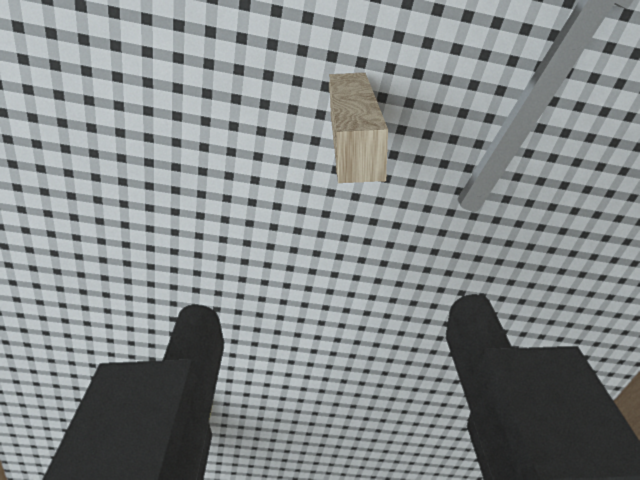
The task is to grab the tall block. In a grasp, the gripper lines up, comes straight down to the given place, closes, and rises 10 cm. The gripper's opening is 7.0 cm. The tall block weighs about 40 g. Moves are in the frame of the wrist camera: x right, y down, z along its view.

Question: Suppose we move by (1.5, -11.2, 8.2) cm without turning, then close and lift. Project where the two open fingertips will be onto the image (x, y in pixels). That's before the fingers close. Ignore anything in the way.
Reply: (289, 69) and (430, 64)

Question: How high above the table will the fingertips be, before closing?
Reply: 7.3 cm

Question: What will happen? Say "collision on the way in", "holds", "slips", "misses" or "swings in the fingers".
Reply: misses
